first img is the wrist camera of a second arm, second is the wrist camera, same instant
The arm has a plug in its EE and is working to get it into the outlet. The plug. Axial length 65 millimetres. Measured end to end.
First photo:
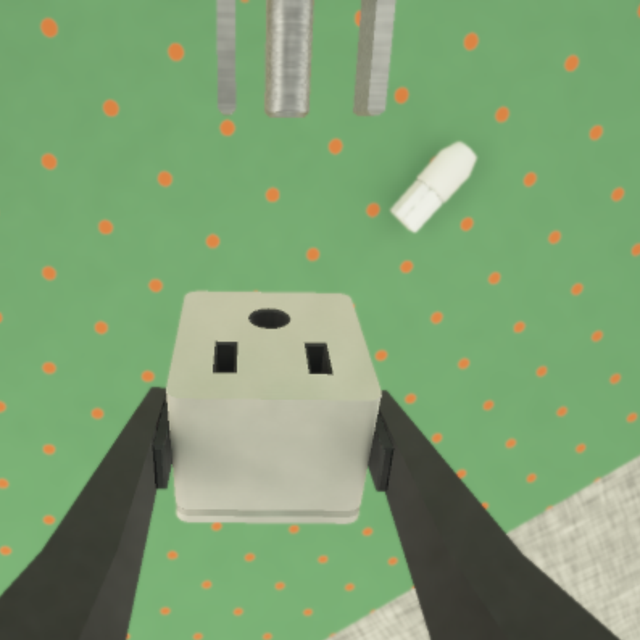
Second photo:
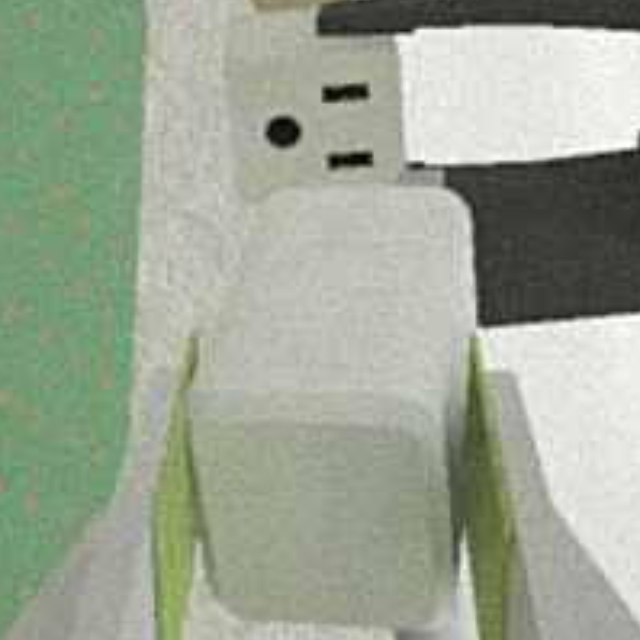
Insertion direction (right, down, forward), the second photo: [-0.01, -0.43, 0.90]
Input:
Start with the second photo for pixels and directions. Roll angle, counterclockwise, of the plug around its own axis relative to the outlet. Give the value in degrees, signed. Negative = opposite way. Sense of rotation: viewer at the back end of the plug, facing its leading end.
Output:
2
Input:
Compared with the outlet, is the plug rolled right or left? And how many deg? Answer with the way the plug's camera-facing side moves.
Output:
2° left
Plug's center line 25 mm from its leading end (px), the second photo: (367, 308)
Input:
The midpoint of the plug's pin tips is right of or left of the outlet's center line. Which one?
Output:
Right
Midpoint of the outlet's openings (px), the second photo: (317, 129)
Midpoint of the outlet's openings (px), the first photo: (270, 338)
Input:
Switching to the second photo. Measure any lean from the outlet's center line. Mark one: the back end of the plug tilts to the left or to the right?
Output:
left
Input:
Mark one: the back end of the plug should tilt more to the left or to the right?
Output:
right
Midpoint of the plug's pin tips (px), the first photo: (292, 116)
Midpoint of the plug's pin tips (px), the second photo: (389, 211)
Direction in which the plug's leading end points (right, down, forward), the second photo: [0.18, -0.45, 0.88]
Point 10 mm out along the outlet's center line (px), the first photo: (273, 273)
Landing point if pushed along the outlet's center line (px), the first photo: (277, 377)
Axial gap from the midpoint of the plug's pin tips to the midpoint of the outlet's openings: 31 mm
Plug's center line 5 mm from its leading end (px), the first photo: (294, 57)
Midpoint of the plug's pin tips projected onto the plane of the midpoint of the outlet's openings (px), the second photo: (375, 121)
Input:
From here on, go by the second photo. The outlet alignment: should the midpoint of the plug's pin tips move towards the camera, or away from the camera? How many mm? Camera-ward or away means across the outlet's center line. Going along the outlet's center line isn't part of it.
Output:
0 mm
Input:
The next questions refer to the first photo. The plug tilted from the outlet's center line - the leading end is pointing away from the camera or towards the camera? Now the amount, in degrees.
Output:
11° towards
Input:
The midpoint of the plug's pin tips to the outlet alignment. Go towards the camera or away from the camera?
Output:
Away
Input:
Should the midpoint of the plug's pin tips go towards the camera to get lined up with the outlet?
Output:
No
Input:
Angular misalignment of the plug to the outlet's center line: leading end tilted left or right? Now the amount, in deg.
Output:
1° right
